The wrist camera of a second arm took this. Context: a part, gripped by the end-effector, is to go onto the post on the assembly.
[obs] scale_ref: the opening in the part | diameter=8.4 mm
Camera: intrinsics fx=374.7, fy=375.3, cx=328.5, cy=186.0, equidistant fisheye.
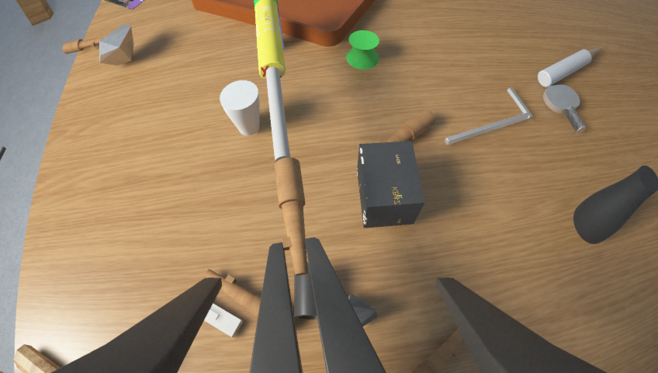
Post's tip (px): [283, 160]
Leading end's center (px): [287, 163]
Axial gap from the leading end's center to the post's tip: 2.2 mm
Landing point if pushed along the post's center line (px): [286, 160]

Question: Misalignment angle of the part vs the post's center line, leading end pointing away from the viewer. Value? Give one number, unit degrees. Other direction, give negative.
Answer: -1
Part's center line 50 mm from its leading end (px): [300, 263]
